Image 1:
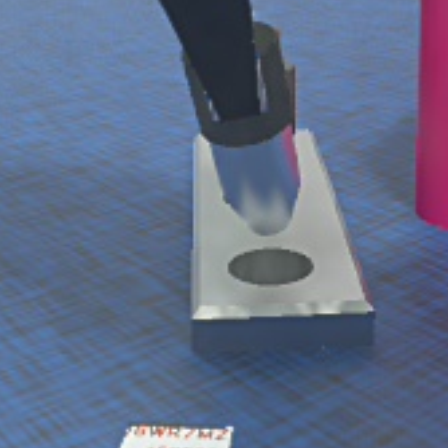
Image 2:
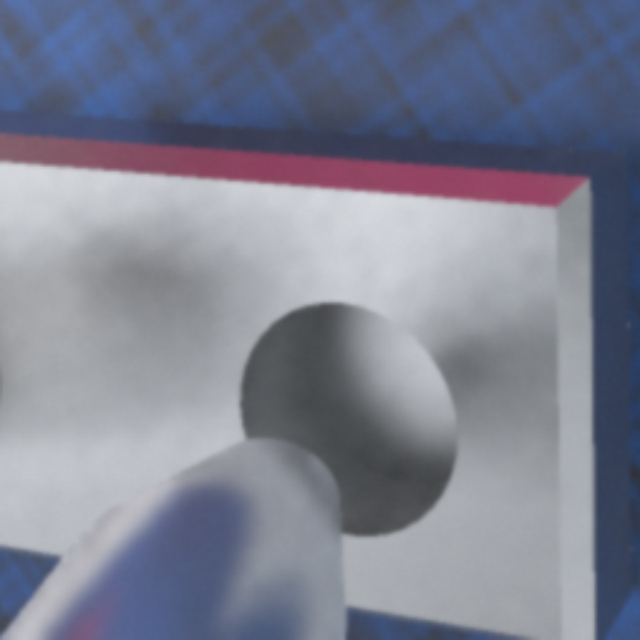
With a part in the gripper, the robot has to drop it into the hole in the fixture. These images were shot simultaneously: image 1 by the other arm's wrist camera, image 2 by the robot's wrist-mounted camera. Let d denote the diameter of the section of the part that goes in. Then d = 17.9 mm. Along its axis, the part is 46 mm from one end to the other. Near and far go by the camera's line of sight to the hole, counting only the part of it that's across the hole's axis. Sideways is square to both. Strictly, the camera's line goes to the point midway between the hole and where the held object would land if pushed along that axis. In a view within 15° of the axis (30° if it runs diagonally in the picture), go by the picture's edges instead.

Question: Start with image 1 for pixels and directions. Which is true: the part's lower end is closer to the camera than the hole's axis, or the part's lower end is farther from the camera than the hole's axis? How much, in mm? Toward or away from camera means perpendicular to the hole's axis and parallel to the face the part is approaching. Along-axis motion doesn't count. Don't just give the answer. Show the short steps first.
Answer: Image 1: tip at (270, 222), hole at (270, 266)
Image 2: tip at (272, 495), hole at (346, 420)
Let g be the gap along the axis, d the offset away from image 1's camera, and s the offset to the right in image 1
s ≈ 0.0 mm
In image 1 it looks 9.9 mm out along the axis: 0.9 g + 0.43 d = 9.9
In image 2 it looks 1.1 mm across the axis (down is positive): -0.68 d - 0.74 s = 1.1
Solving: g = 11.8 mm, d = -1.6 mm
Final answer: closer, 1.6 mm

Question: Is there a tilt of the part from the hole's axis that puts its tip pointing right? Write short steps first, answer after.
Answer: Tip at (270, 222)
20 mm back along its center line: (253, 148)
If it were straight, that would be at (268, 137)
The difference has a component of 15.1 px left
At about 4.62 px/mm, that's 15.1 / 4.62 = 3.3 mm
Its rear end leans asin(3.3 / 20) = 9° that way, so its tip points right
Final answer: yes

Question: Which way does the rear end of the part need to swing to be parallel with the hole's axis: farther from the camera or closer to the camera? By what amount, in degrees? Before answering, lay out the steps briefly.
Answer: If it were straight, the part would be seen about 67° from end-on
It's seen about 54° from end-on
Its rear end leans 67 - 54 = 13° closer to the camera, so its tip points farther from the camera
Final answer: farther, 13°
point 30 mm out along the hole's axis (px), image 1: (268, 142)
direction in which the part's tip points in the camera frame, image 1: [0.28, 0.82, 0.50]
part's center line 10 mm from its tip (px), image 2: (210, 600)
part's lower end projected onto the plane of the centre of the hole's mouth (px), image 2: (363, 424)
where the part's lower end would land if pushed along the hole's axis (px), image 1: (270, 269)

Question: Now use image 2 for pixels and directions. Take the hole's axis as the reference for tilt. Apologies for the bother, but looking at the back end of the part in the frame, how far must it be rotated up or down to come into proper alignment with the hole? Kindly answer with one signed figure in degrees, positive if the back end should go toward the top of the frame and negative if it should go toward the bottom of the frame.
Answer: +16°

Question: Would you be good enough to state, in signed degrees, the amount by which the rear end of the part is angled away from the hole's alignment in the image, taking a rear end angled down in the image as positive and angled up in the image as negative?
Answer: +16°
